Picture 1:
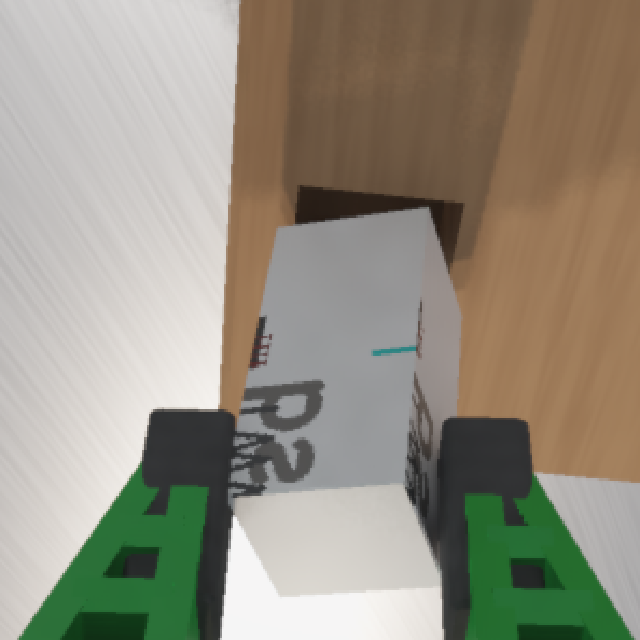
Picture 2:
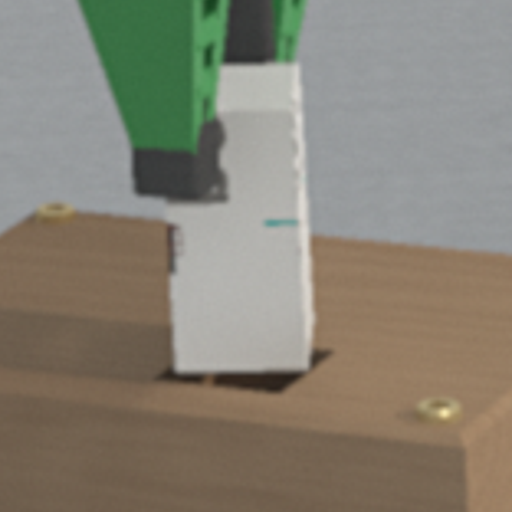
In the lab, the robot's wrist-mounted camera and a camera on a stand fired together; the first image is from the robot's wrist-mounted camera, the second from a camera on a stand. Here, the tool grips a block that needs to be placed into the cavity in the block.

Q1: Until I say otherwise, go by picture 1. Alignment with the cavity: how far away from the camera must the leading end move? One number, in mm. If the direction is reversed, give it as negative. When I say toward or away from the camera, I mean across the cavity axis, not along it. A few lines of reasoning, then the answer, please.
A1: Picture 1: leading end at (371, 271), cavity at (372, 254)
Picture 2: leading end at (245, 347), cavity at (244, 365)
Let g be the gap along the axis, d the offset away from picture 1's camera, and s the offset to the right in picture 1
s ≈ 0.0 mm
In picture 1 it looks 1.8 mm out along the axis: 0.68 g + 0.73 d = 1.8
In picture 2 it looks 2.2 mm out along the axis: 0.95 g - 0.12 d + 0.3 s = 2.2
Solving: g = 2.4 mm, d = 0.3 mm
=> -0.3
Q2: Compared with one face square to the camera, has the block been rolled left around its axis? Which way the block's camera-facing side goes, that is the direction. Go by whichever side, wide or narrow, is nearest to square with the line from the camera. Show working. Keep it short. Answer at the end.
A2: Across its leading end, its midline runs from (299, 280) to (445, 262)
Square to the camera, that would run from (296, 262) to (447, 281)
So it's rolled about 20° left
=> yes
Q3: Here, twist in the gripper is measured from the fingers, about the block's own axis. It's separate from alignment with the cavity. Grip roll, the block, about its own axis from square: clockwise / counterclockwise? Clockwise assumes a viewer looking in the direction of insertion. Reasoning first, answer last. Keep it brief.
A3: Across its leading end, its midline runs from (299, 280) to (445, 262)
Square in the fingers, that would run from (296, 265) to (447, 278)
So it's rolled about 17° counterclockwise
=> counterclockwise
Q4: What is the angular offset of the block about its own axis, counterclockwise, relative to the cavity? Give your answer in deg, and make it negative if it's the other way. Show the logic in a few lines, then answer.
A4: Across its leading end, its midline runs from (299, 280) to (445, 262)
Matched to the cavity, that would run from (296, 260) to (446, 282)
So it's rolled about 21° counterclockwise
=> 21
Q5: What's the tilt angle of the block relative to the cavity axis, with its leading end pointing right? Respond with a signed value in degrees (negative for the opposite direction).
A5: 3
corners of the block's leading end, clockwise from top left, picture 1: (277, 226), (428, 205), (461, 314), (320, 331)
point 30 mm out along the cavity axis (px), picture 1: (362, 482)
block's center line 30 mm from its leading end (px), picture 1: (342, 507)
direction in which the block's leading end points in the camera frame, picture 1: [0.10, -0.70, 0.71]
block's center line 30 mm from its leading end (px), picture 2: (231, 117)
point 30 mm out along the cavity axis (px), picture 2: (231, 131)
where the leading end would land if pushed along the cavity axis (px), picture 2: (246, 365)
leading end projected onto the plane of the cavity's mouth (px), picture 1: (372, 256)
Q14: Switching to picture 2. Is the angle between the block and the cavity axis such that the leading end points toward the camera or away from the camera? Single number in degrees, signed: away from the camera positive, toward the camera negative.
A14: 3
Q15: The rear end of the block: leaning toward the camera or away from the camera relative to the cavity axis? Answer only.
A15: toward
